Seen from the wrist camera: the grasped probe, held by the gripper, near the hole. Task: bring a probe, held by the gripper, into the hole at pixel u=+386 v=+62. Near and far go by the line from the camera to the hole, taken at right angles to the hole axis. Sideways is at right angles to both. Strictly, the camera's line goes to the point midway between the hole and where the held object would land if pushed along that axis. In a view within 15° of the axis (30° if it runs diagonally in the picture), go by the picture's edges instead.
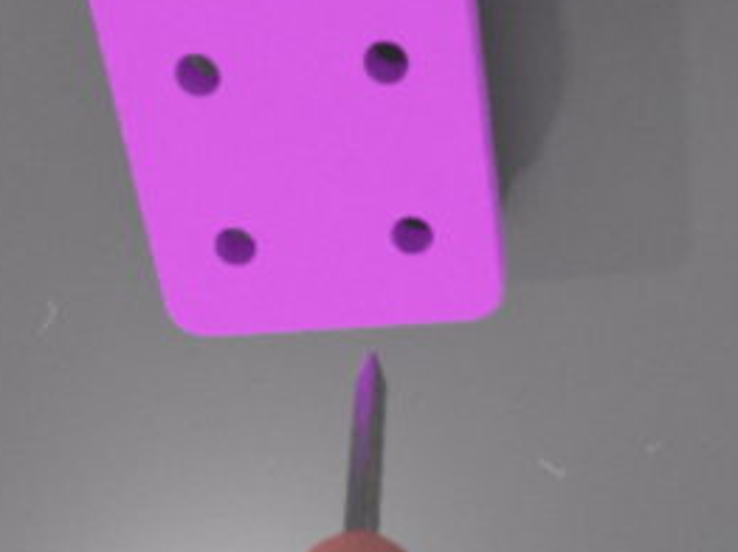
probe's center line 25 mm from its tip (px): [360, 536]
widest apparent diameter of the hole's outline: 47 px
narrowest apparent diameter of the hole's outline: 43 px
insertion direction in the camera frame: [0.00, -0.52, 0.86]
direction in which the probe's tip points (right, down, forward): [-0.06, -0.73, 0.69]
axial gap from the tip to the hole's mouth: 36 mm
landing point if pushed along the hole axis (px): [410, 211]
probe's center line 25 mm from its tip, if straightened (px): [337, 485]
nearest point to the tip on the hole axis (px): [340, 181]

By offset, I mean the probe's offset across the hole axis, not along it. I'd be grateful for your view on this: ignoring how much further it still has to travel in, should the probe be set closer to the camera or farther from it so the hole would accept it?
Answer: closer

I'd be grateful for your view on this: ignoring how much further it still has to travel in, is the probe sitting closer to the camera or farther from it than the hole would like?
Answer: farther

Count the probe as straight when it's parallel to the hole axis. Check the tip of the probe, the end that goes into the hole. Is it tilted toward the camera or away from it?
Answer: Toward the camera

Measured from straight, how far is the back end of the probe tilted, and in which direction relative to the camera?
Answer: 13°, away from the camera
